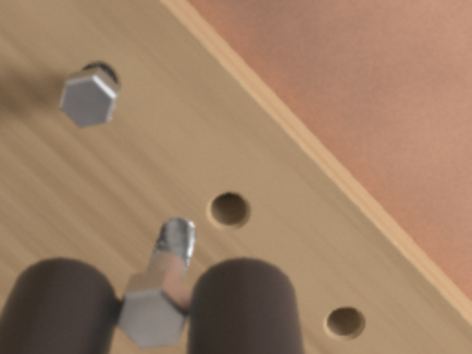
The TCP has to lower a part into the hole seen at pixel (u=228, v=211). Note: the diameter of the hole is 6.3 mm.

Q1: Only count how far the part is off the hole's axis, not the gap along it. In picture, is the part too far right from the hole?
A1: No
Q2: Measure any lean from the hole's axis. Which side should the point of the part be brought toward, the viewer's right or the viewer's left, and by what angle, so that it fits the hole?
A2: The viewer's left, 6°
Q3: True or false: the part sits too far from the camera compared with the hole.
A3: False
